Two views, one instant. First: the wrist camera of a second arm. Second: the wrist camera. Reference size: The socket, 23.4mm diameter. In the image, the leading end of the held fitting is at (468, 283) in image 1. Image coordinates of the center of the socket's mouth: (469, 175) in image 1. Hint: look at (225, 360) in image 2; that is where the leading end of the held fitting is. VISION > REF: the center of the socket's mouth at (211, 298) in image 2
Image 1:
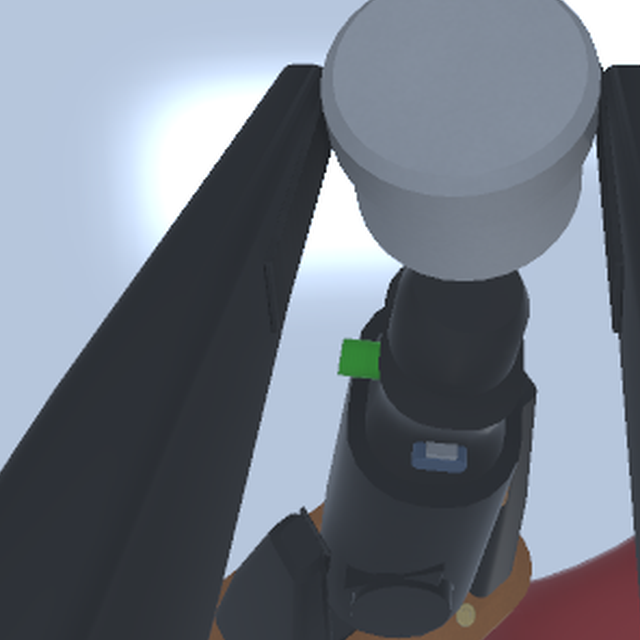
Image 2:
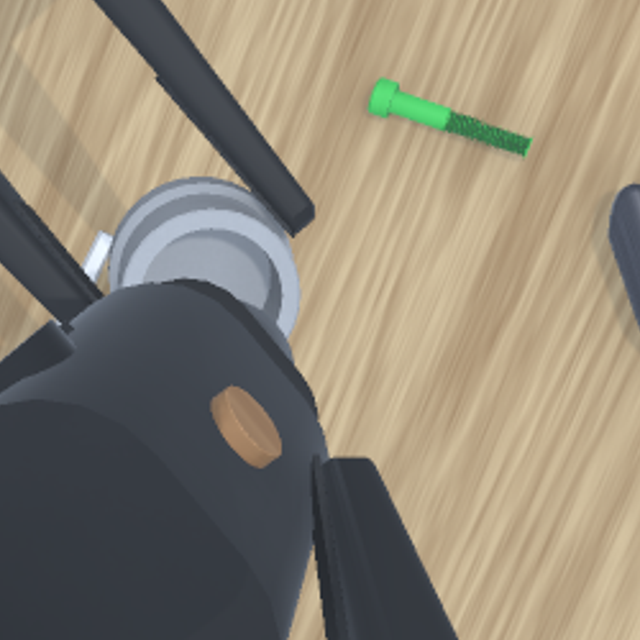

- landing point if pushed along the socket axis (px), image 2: (204, 303)
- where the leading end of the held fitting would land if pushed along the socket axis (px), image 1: (459, 176)
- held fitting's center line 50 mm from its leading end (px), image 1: (416, 465)

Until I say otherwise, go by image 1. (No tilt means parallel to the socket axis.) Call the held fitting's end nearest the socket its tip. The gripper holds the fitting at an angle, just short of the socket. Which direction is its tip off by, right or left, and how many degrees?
Right, 14 degrees

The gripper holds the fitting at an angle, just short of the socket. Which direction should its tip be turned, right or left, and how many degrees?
Left, 14 degrees
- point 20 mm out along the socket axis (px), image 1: (475, 250)

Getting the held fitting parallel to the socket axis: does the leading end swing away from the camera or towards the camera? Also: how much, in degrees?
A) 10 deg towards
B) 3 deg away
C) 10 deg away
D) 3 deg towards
A
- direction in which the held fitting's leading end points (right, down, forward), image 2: [0.20, -0.22, 0.96]

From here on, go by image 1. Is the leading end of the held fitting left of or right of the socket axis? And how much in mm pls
left, 1.4 mm

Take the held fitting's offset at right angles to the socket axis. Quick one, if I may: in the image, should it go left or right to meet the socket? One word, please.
right
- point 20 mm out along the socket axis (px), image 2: (225, 334)

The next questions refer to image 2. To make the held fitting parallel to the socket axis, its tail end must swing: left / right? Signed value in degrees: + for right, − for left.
+16
